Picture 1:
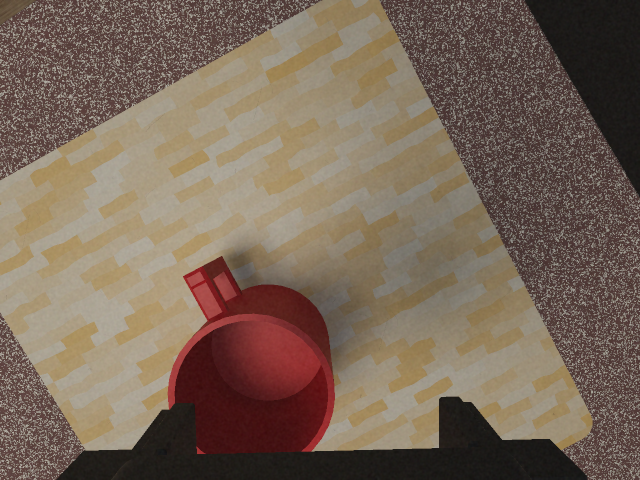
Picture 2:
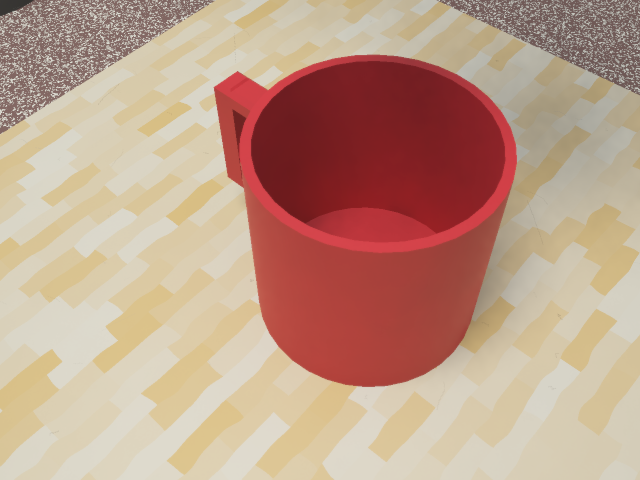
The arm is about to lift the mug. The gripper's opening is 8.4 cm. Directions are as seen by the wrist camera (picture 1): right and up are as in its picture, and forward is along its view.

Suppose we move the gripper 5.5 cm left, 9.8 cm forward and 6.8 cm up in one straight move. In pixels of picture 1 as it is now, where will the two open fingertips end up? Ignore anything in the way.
[151, 241] and [296, 238]

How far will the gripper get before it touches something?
All the way

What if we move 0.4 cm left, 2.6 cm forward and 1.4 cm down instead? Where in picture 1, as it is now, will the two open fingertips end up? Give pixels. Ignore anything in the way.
[204, 441] and [410, 436]

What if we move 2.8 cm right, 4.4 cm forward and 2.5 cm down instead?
[288, 447] and [474, 443]

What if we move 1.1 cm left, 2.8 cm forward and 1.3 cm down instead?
[189, 436] and [393, 431]

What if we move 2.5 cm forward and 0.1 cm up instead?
[213, 407] and [420, 402]

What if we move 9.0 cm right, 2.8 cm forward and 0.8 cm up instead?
[434, 386] and [636, 382]

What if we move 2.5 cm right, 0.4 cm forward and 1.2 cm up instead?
[271, 399] and [506, 394]

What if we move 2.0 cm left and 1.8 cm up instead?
[137, 385] and [379, 379]

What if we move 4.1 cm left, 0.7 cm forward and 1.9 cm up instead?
[88, 376] and [320, 370]
